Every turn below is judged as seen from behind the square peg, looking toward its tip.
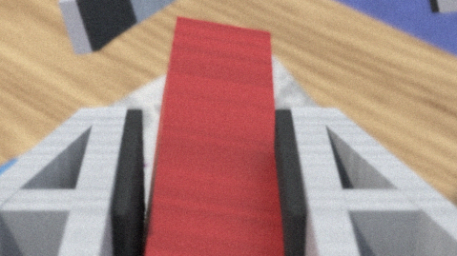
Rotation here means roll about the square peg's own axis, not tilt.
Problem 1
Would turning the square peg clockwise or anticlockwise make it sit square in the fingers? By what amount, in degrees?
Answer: anticlockwise, 10 degrees

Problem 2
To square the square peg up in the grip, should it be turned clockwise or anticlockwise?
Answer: anticlockwise
